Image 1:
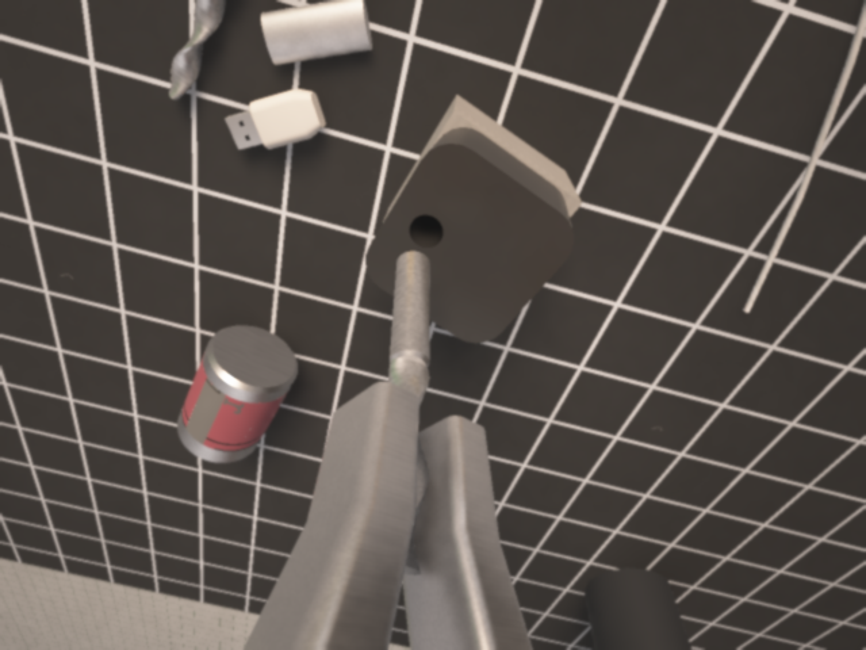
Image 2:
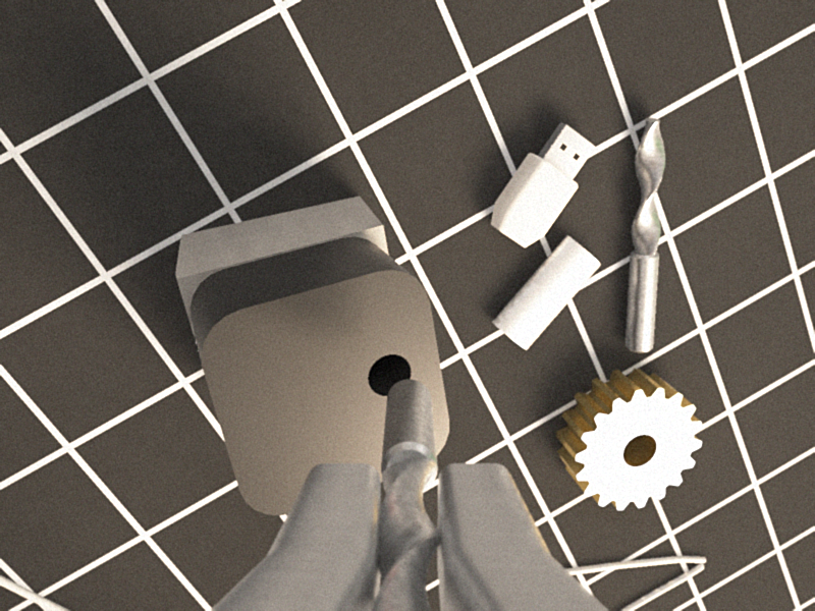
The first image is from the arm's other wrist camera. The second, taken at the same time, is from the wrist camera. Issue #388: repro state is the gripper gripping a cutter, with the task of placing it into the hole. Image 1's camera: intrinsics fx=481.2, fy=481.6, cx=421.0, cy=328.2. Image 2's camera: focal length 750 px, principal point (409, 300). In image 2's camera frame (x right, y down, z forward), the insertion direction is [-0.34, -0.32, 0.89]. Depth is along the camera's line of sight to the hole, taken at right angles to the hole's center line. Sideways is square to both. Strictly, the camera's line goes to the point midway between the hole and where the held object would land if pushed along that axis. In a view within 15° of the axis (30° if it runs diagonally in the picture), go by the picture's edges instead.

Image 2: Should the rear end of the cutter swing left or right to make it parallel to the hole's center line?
right
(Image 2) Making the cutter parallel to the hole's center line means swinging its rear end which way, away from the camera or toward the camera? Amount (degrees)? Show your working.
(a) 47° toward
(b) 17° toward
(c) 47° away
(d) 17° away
Leading end at (409, 399)
50 mm back along its center line: (409, 519)
If it were straight, that would be at (527, 551)
The difference has a component of 81.3 px toward the camera
At about 5.41 px/mm, that's 81.3 / 5.41 = 15.0 mm
Its rear end leans asin(15.0 / 50) = 17° that way, so its leading end points away from the camera
=> d
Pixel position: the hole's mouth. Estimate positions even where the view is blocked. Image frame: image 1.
(426, 231)
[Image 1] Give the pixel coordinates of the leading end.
(413, 261)
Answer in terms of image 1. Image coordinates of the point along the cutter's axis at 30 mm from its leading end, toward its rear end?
(410, 350)
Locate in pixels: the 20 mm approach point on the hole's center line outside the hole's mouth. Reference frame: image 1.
(413, 257)
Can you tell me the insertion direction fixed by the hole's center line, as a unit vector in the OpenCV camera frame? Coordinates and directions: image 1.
[0.18, -0.50, 0.85]
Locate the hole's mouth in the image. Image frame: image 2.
(389, 375)
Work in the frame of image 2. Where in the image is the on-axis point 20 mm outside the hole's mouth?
(421, 416)
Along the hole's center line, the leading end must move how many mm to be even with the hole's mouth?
16.7 mm
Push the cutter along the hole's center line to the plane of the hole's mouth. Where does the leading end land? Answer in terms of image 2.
(383, 366)
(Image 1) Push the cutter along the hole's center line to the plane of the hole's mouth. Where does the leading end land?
(424, 240)
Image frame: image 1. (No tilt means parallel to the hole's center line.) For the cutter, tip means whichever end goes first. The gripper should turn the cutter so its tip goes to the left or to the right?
So the tip goes to the right.
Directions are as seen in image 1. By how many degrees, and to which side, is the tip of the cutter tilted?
16° to the left
